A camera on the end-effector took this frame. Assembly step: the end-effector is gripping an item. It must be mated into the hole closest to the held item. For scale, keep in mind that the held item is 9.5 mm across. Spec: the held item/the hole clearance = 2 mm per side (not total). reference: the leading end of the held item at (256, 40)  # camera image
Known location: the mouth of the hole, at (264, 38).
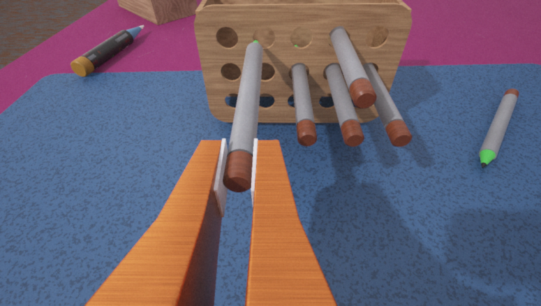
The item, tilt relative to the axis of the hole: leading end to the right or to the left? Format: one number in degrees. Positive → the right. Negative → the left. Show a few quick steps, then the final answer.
Leading end at (256, 40)
50 mm back along its center line: (250, 82)
If it were straight, that would be at (250, 82)
The difference has a component of 0.0 px to the right
At about 2.14 px/mm, that's 0.0 / 2.14 = 0.0 mm
Its tail end leans asin(0.0 / 50) = 0° that way
Answer: 0
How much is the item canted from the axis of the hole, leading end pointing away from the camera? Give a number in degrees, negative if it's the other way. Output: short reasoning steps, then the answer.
Leading end at (256, 40)
50 mm back along its center line: (250, 82)
If it were straight, that would be at (250, 82)
The difference has a component of 0.1 px nearer to the camera
At about 1.9 px/mm, that's 0.1 / 1.9 = 0.1 mm
Its tail end leans asin(0.1 / 50) = 0° that way
Answer: 0
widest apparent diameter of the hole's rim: 23 px
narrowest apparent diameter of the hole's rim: 22 px
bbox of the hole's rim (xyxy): [253, 26, 275, 48]
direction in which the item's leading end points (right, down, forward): [0.02, -0.69, 0.72]
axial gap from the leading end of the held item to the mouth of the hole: 1.9 mm
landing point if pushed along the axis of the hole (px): (256, 38)
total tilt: 0 degrees
